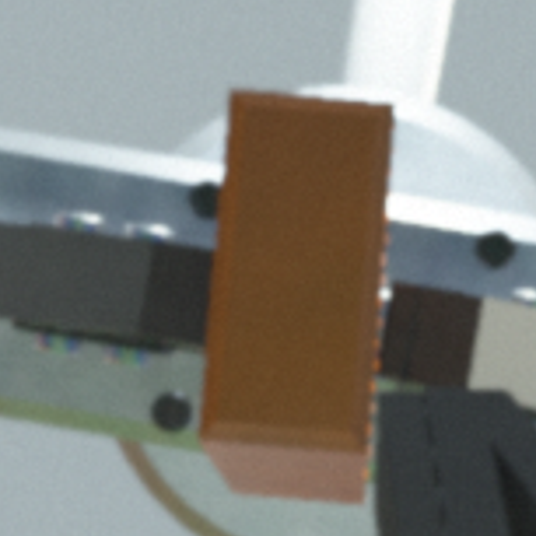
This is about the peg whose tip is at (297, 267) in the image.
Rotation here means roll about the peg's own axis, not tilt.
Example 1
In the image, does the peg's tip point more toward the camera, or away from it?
toward
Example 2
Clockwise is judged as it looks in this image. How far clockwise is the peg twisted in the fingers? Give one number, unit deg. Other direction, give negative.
-5
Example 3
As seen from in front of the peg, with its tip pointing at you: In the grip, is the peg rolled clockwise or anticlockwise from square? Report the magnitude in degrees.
5° anticlockwise
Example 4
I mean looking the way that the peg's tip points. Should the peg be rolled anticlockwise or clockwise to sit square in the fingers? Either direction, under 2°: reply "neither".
anticlockwise
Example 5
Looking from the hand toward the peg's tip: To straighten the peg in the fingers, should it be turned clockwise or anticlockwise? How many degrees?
5° anticlockwise
